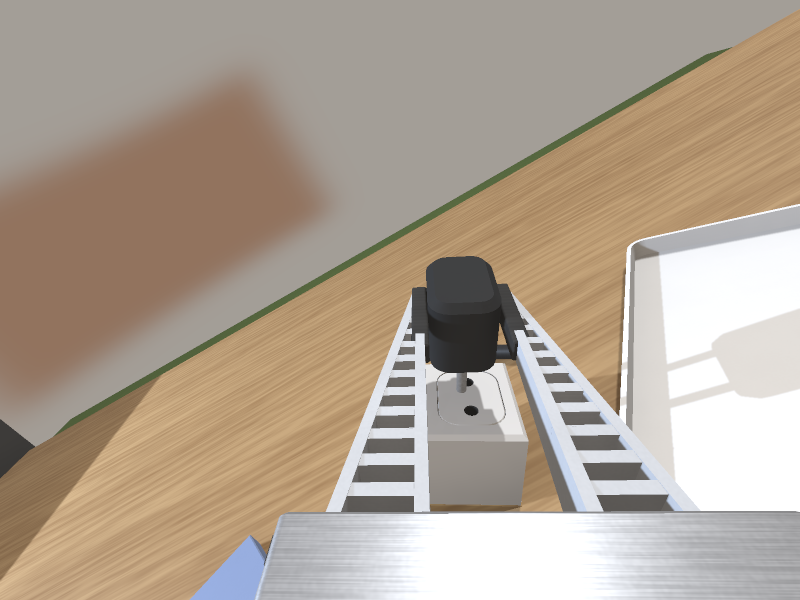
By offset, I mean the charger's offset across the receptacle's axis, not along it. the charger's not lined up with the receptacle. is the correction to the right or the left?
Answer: to the right
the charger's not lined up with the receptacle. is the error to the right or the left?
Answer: to the left
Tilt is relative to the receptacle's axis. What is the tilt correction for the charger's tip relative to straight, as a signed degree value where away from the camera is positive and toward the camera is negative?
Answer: -9°
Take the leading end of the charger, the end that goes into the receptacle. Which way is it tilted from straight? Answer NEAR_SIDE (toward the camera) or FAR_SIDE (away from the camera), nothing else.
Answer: FAR_SIDE
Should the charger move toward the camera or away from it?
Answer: toward
